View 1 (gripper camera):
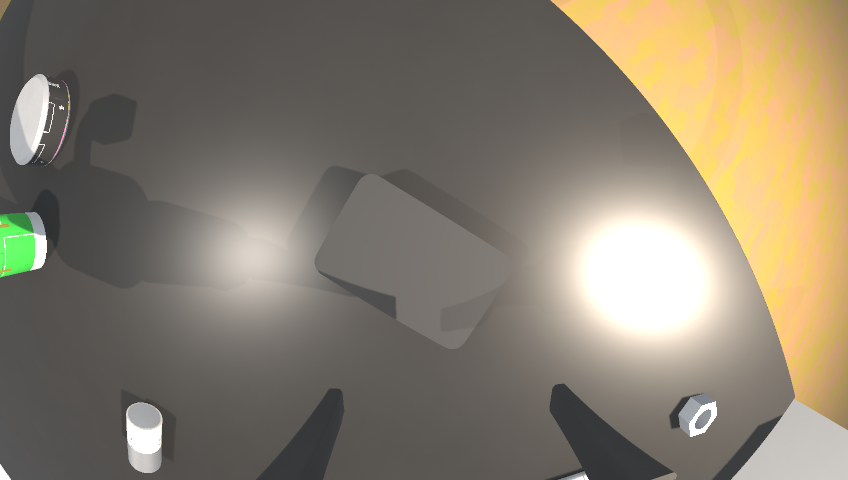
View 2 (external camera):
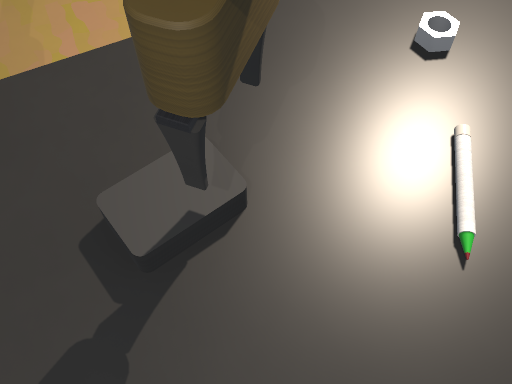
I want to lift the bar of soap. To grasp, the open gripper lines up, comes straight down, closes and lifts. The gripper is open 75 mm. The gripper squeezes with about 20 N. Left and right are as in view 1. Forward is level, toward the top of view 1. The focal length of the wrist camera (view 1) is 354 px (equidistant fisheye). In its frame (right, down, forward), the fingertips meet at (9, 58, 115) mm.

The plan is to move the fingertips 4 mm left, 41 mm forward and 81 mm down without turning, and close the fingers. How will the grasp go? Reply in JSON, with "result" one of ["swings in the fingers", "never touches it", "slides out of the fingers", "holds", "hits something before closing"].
{"result": "hits something before closing"}

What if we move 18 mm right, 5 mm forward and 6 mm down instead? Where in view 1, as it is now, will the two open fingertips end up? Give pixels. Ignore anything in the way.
(395, 383) and (589, 372)

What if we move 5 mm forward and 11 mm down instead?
(348, 376) and (542, 373)
